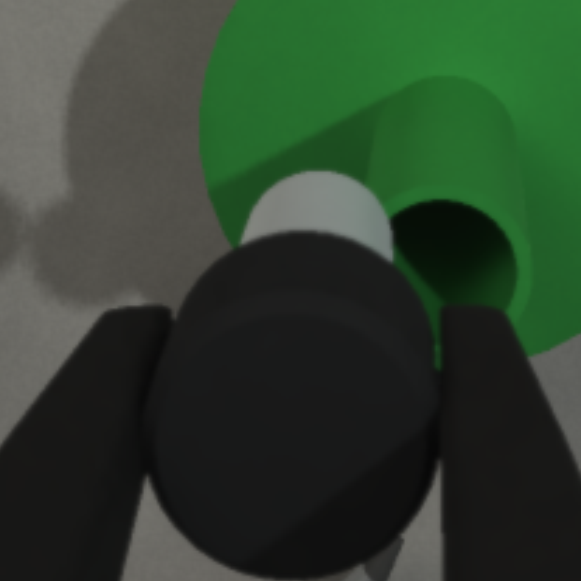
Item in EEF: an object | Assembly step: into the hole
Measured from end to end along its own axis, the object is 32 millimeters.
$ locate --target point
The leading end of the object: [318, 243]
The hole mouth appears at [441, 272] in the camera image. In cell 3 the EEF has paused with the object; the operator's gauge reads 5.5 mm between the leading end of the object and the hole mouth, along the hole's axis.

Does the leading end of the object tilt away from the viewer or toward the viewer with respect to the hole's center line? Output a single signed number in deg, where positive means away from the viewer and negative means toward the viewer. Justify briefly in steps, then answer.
If it were straight, the object would be seen about 24° from end-on
It's seen about 21° from end-on
Its tail end leans 24 - 21 = 3° toward the viewer, so its leading end points away from the viewer
Answer: 3
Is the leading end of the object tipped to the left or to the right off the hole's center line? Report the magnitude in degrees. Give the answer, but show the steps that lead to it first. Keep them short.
Leading end at [318, 243]
30 mm back along its center line: [293, 431]
If it were straight, that would be at [265, 454]
The difference has a component of 24.2 px to the right
At about 16.61 px/mm, that's 24.2 / 16.61 = 1.5 mm
Its tail end leans asin(1.5 / 30) = 3° that way, so its leading end points to the left
Answer: 3° left
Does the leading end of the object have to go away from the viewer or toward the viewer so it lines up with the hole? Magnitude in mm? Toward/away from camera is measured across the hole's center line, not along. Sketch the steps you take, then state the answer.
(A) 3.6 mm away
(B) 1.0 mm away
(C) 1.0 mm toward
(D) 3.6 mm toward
Leading end at [318, 243], hole at [441, 272]
Gap along the axis ≈ 5.5 mm
Pushed straight in, it lands at [325, 216]
Its miss has a component of 40.0 px toward the viewer
Scale that way ≈ 11.06 px/mm
Offset = 40.0 / 11.06 = 3.6 mm
Answer: A
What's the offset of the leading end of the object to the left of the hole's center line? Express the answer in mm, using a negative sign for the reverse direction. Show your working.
Leading end at [318, 243], hole at [441, 272]
Gap along the axis ≈ 5.5 mm
Pushed straight in, it lands at [325, 216]
Its miss has a component of 122.7 px to the left
Scale that way ≈ 11.52 px/mm
Offset = 122.7 / 11.52 = 10.7 mm
Answer: 10.7
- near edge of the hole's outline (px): [451, 200]
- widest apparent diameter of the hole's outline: 152 px
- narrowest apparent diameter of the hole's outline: 145 px
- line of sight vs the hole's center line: 25°
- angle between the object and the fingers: 14°
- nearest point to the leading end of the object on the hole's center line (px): [440, 302]
